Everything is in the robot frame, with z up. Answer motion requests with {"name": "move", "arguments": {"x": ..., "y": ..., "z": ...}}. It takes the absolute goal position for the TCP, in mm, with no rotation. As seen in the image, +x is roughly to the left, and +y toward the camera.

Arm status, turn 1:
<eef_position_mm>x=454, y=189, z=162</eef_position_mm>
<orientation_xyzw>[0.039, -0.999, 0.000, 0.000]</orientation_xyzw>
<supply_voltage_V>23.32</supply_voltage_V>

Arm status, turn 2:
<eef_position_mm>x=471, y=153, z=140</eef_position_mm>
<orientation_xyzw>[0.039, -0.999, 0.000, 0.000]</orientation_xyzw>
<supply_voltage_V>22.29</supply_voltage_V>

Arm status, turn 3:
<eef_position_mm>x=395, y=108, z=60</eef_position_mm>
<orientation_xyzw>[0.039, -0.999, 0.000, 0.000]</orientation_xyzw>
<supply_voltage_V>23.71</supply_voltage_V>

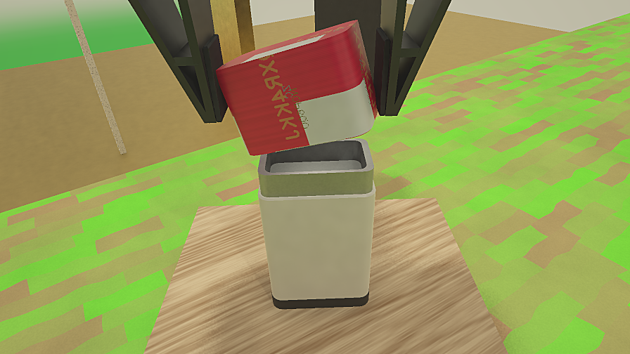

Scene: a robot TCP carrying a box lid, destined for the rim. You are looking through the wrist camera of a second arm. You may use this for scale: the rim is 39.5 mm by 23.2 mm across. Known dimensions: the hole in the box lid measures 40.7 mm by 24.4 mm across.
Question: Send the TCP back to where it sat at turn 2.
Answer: {"name": "move", "arguments": {"x": 471, "y": 153, "z": 140}}
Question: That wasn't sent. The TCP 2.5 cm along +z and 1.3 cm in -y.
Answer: {"name": "move", "arguments": {"x": 395, "y": 95, "z": 85}}
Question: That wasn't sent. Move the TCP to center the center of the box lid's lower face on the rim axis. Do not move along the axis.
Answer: {"name": "move", "arguments": {"x": 395, "y": 108, "z": 60}}
